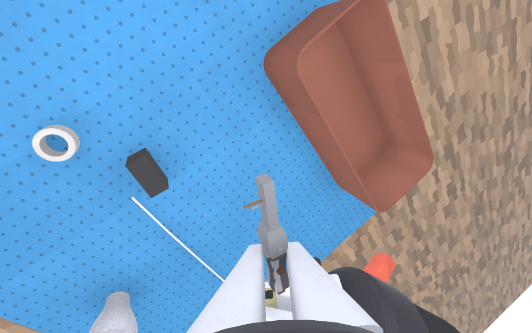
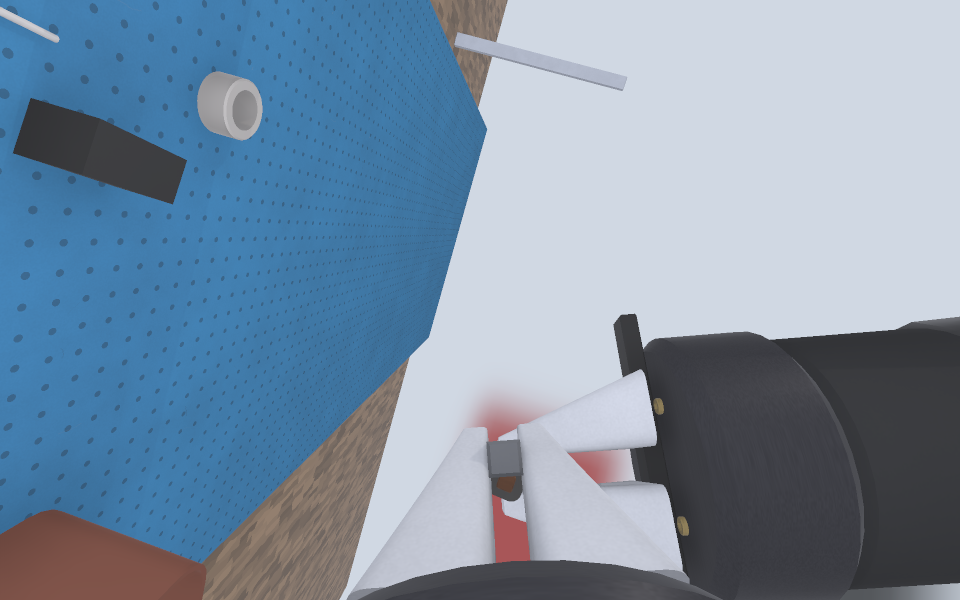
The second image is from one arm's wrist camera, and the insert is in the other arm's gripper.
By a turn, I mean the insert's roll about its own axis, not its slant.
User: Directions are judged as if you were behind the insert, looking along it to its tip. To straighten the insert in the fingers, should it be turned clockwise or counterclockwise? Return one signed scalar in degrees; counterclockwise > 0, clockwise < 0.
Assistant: -25
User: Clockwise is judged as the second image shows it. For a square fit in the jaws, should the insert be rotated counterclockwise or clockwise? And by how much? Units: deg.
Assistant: 25° counterclockwise
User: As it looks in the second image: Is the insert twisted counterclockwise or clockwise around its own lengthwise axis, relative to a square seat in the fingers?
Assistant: Clockwise
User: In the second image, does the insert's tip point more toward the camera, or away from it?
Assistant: Toward
